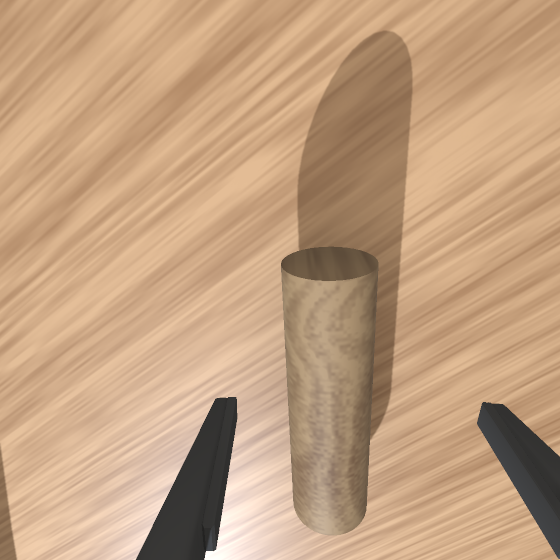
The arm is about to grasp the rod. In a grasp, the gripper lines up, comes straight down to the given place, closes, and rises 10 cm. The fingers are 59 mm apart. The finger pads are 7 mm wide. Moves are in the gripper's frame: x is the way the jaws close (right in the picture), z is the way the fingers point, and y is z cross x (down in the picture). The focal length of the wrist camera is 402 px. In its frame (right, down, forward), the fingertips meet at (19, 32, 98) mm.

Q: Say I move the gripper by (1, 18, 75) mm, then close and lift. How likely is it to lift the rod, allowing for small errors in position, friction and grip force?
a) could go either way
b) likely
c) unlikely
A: a

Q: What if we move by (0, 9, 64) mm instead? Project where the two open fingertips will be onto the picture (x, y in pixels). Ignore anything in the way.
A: (256, 315) and (403, 318)

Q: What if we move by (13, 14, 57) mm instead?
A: (287, 336) and (440, 339)

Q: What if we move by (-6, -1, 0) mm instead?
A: (214, 402) and (456, 407)

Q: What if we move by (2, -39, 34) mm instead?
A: (254, 217) and (461, 221)
